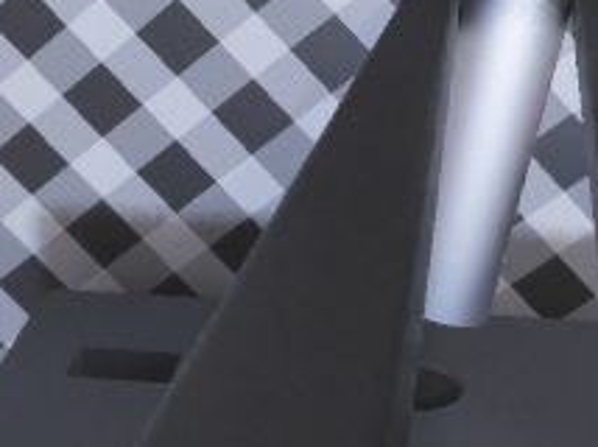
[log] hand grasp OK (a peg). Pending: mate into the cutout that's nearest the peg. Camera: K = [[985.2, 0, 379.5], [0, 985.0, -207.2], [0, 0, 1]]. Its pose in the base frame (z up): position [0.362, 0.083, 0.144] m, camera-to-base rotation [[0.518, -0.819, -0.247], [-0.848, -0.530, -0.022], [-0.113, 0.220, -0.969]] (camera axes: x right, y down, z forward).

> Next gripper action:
Tilt the peg's tail end 13° left, pivoting on its tip. Shift the peg 5 mm left and 3 mm closer to the camera. Then slide it straight in.

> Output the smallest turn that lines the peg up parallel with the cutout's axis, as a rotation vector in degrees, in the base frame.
[0, 1, 13]

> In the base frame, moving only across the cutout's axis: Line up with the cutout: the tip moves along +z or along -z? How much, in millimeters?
3 mm +z

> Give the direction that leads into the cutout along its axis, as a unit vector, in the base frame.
[-0.84, -0.54, 0.00]

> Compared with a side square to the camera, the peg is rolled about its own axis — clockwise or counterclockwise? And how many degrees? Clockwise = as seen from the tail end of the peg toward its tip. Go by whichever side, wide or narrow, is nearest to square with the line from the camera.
6° counterclockwise
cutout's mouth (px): (403, 383)
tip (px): (438, 306)
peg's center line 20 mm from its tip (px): (468, 192)
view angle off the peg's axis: 50°
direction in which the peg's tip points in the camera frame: [-0.19, 0.95, 0.25]

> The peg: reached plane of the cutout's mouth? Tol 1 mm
no
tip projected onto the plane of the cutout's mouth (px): (439, 368)
